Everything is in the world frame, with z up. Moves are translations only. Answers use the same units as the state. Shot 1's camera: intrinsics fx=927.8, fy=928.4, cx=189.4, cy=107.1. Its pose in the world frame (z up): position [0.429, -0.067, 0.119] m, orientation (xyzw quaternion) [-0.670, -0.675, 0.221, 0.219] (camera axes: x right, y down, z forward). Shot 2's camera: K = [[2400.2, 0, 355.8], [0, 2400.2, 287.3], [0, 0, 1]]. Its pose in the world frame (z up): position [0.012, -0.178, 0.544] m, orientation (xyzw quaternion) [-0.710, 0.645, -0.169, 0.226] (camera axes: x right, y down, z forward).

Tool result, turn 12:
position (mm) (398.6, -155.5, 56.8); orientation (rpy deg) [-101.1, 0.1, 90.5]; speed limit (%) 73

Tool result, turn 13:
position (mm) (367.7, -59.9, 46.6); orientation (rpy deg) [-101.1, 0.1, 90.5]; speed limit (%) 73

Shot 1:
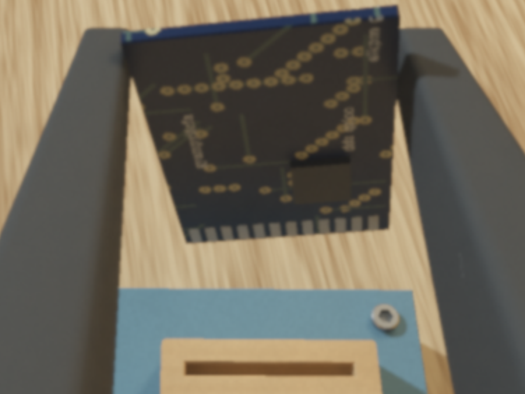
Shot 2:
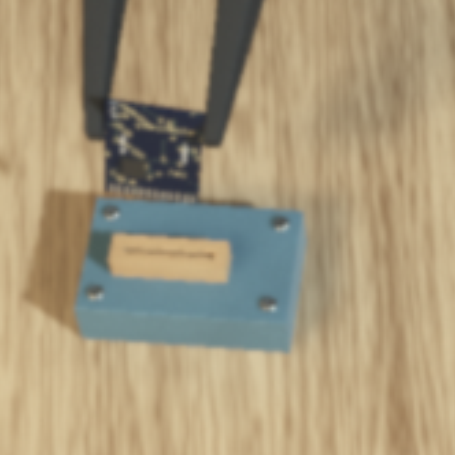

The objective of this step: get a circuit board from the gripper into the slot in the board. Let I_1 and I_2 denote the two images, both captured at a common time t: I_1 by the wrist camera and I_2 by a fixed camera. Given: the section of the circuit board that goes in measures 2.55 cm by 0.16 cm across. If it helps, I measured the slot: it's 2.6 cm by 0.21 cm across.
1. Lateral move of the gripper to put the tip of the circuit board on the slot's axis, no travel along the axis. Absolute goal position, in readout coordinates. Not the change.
(372.5, -59.8, 46.6)
